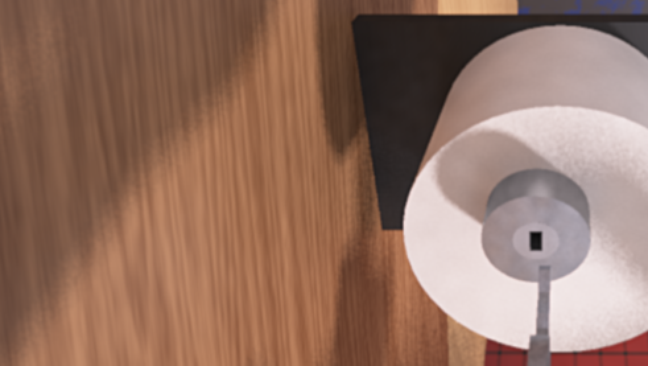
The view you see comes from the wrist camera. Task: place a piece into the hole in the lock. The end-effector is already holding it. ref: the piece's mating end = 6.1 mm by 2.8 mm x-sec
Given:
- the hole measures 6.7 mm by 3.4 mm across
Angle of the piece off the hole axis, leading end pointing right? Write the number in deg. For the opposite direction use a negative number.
0
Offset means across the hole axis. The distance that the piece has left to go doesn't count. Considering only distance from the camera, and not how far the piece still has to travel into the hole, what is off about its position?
It is too close to the camera
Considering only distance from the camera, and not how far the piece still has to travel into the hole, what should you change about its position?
Move it farther from the camera
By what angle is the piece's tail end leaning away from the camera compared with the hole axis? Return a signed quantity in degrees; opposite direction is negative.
0
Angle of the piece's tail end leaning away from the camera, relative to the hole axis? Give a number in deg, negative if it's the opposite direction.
0
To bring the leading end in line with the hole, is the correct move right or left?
left
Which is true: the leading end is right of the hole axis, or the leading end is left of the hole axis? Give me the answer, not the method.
right
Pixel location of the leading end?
(545, 268)
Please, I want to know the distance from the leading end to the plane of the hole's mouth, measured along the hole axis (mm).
10.9 mm
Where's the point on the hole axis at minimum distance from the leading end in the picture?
(533, 274)
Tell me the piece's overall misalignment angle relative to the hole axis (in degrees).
0°
